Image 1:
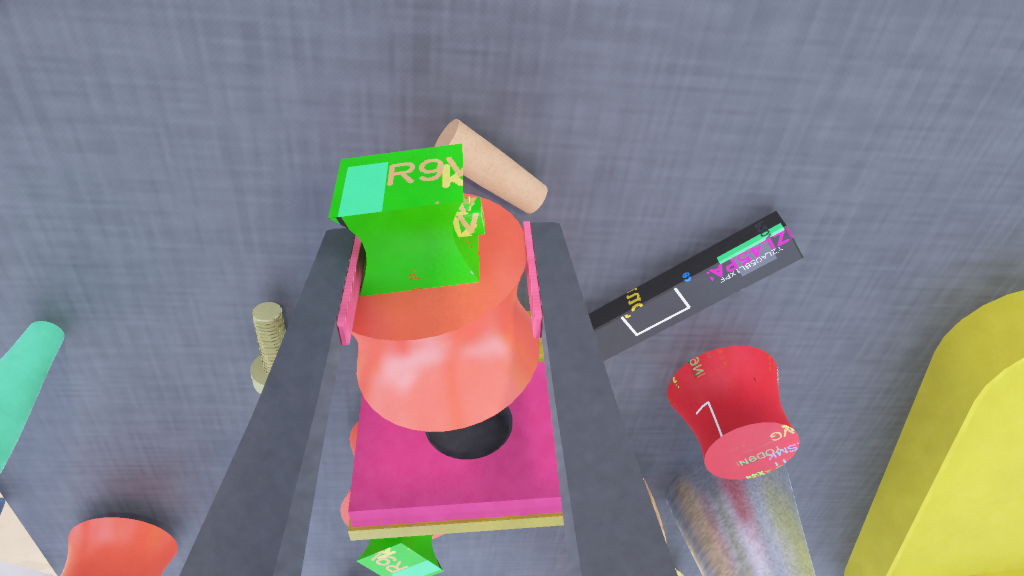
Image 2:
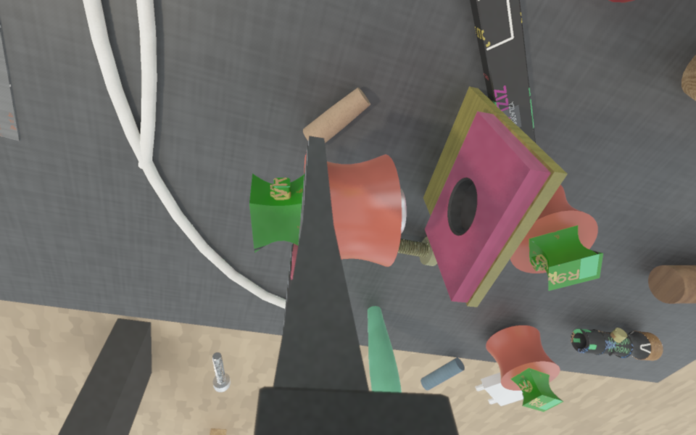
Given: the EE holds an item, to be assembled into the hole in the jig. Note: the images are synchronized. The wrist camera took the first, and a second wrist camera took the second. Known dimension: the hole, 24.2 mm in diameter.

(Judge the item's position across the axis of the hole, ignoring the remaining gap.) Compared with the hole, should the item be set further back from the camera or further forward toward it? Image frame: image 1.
Further back
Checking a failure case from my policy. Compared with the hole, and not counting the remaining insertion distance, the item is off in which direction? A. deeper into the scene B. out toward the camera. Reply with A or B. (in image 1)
B
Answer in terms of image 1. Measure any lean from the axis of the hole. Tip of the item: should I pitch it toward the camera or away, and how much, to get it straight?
Toward, 4°
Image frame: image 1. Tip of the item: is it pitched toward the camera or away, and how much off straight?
Away, 4°
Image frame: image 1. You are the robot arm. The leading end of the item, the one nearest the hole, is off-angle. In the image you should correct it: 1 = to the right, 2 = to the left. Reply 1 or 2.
2
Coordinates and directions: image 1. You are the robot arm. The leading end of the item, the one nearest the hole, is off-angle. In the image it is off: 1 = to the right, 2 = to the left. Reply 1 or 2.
1
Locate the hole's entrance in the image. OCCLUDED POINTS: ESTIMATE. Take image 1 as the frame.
(468, 422)
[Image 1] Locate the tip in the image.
(452, 366)
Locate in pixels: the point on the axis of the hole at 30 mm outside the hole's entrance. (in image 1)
(464, 351)
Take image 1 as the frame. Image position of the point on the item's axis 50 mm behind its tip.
(410, 220)
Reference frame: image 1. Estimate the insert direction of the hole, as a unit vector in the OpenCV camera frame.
[0.00, 0.77, 0.64]
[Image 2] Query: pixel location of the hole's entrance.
(461, 206)
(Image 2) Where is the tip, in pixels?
(398, 210)
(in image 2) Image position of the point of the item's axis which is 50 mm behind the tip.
(280, 212)
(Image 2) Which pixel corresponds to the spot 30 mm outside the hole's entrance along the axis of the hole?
(397, 197)
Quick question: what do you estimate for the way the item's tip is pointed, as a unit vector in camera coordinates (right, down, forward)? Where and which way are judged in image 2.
[0.99, -0.02, 0.15]
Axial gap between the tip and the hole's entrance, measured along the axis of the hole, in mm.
29.2 mm
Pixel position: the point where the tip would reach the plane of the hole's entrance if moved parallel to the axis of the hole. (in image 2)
(461, 218)
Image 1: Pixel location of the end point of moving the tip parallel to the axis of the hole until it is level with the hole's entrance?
(457, 434)
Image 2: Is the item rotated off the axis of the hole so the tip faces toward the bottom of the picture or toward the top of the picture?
up
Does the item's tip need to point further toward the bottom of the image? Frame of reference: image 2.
Yes
